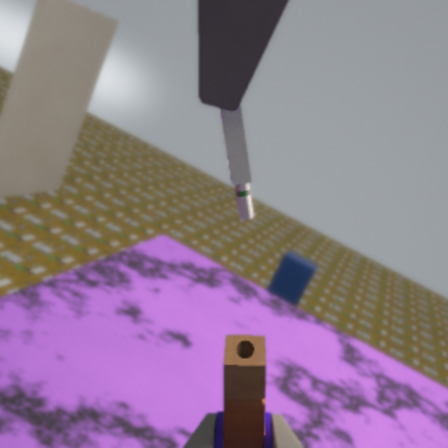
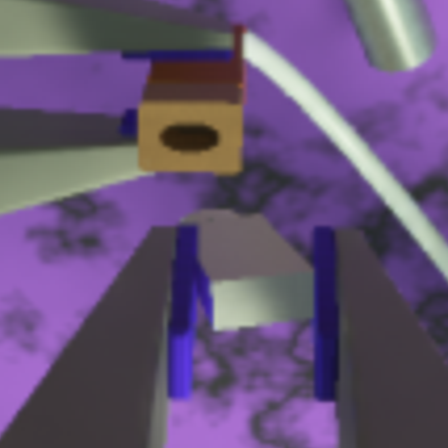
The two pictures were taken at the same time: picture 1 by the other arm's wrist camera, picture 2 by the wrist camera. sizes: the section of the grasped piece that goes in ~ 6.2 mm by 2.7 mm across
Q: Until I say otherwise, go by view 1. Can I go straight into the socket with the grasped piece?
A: Not yet. Swing the grasped piece's back end 10° right and 11° closer to the camera, pivoting on its tip. Roll it 4° clockwise, as seen from its back end. Shift the grasped piece 3.2 mm closer to the camera. Then slide it straight in.
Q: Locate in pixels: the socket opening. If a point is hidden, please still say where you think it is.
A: (245, 349)
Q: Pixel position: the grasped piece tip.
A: (246, 218)
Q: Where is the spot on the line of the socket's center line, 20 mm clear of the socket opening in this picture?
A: (246, 254)
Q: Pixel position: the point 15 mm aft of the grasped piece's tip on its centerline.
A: (234, 136)
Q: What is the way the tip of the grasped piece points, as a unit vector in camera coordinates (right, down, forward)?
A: [0.15, 0.97, 0.18]
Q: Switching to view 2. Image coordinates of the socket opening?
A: (190, 137)
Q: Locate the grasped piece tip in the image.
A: (209, 222)
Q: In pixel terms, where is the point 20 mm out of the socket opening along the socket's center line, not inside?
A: (180, 200)
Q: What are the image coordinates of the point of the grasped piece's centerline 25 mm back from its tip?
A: (255, 287)
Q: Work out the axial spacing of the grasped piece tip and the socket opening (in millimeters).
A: 26.1 mm
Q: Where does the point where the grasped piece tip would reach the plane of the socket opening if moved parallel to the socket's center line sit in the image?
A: (217, 136)
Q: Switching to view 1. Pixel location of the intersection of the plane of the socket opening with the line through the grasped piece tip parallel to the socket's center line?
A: (244, 341)
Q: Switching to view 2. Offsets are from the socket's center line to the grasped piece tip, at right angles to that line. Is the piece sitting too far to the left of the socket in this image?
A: No
